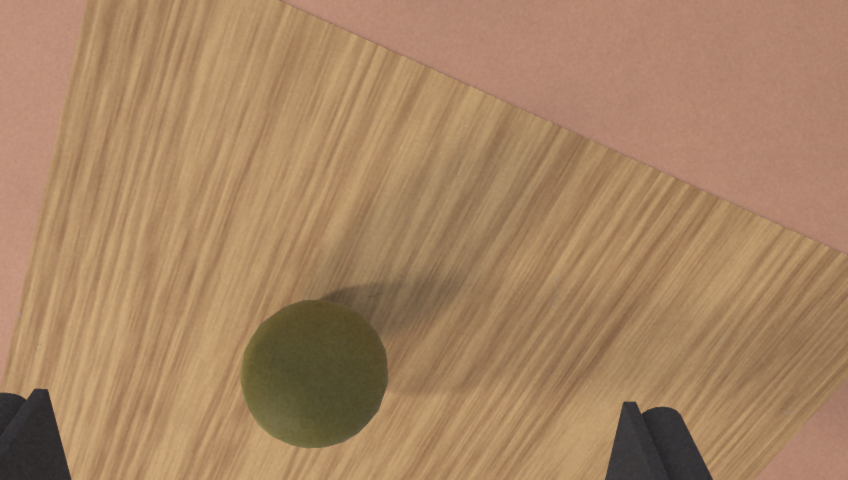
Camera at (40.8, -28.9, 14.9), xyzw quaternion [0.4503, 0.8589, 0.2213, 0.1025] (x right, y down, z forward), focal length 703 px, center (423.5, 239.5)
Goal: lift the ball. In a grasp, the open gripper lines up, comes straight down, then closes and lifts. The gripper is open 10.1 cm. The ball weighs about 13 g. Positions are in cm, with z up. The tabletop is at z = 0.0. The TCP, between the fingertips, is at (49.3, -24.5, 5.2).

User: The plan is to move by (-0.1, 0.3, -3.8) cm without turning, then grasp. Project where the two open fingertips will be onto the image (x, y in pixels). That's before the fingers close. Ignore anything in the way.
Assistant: (148, 322) and (581, 334)

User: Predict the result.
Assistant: It's held firmly, and lifts cleanly.
